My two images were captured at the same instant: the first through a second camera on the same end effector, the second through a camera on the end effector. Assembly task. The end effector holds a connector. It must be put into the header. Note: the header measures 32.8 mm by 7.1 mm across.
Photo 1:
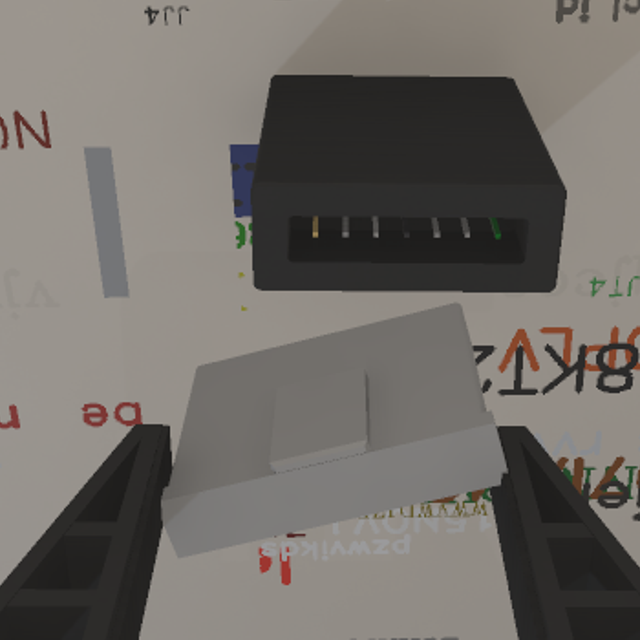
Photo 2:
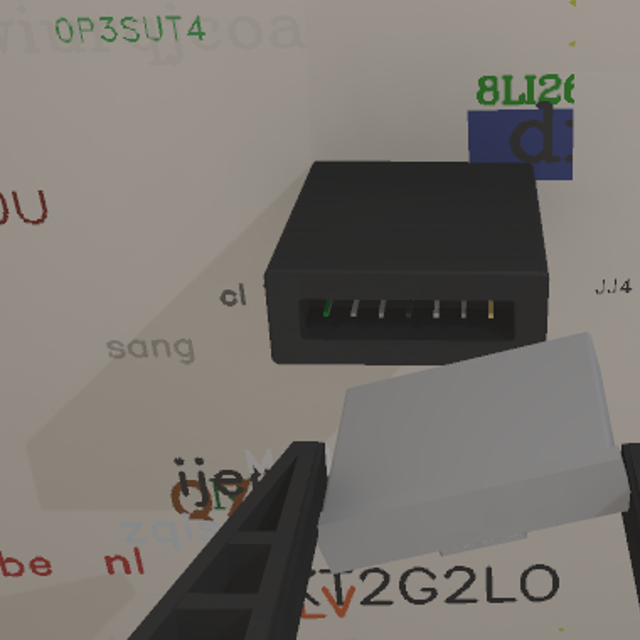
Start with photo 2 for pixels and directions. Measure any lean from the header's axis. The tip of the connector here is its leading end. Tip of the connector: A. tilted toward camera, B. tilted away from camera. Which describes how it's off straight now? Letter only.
A

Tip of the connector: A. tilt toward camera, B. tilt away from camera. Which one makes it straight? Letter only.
B

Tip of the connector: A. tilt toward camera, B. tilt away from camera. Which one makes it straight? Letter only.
B

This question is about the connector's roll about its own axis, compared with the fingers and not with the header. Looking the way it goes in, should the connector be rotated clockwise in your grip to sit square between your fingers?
Yes

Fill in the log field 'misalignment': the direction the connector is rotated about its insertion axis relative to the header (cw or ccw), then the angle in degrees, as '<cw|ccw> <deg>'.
ccw 16.4

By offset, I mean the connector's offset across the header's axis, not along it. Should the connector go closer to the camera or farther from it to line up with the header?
Farther

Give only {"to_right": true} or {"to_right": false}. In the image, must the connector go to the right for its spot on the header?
{"to_right": false}
